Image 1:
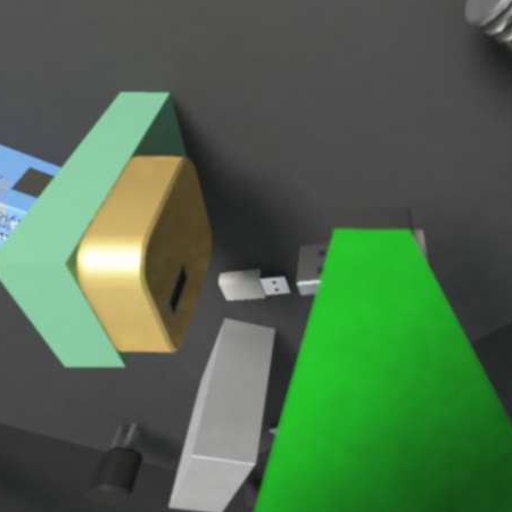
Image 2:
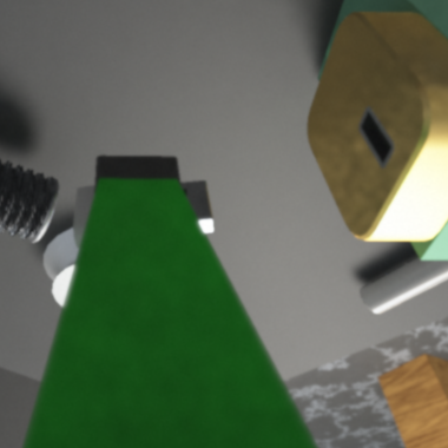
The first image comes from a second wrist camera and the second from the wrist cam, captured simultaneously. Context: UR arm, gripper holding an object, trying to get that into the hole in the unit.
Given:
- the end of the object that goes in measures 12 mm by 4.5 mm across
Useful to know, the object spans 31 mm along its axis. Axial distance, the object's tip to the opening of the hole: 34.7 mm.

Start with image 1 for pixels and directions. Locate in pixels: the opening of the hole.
[178, 289]
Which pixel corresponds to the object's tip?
[300, 270]
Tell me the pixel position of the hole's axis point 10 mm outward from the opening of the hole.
[215, 289]
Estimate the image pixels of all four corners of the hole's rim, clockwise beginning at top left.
[182, 266], [186, 277], [173, 313], [169, 302]
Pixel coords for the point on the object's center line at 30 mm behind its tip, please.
[424, 257]
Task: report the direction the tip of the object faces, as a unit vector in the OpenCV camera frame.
[-0.99, 0.11, 0.08]
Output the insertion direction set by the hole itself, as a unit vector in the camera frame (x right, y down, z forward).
[-1.00, -0.01, -0.02]
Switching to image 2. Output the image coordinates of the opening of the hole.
[375, 136]
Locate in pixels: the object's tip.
[209, 205]
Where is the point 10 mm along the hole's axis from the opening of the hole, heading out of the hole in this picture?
[329, 136]
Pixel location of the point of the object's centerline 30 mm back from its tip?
[80, 216]
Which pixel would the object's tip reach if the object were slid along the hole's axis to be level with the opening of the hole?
[361, 206]
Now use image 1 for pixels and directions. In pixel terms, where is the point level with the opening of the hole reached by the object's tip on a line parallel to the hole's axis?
[156, 268]
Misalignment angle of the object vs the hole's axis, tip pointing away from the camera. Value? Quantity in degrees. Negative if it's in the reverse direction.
6.7
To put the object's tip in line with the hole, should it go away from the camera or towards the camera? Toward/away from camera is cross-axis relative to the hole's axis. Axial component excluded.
Away
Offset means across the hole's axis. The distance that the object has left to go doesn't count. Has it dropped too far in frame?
No
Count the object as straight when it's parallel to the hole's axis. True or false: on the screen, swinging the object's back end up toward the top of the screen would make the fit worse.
True
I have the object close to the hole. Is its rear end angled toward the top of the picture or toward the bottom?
Top
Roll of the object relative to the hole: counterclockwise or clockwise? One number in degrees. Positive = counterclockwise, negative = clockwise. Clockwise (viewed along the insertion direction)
0.1
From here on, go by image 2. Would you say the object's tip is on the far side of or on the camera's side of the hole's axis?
Far side
